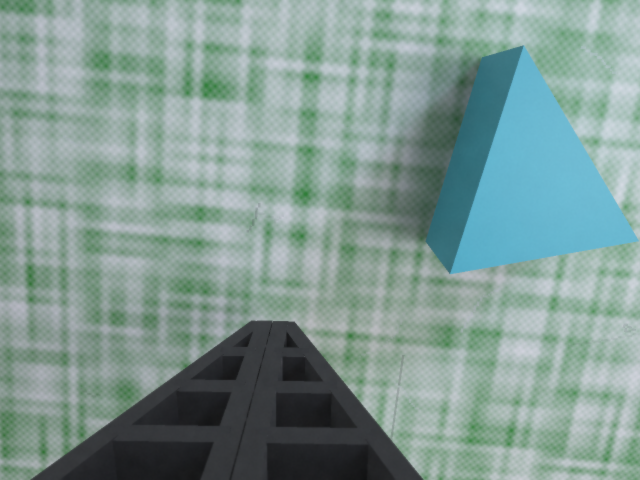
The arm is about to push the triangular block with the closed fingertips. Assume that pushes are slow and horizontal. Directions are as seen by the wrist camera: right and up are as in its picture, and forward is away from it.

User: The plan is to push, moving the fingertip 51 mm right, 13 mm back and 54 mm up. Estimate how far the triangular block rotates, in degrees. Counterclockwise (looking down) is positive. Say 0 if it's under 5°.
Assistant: -21

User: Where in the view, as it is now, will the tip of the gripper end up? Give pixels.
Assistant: [528, 70]
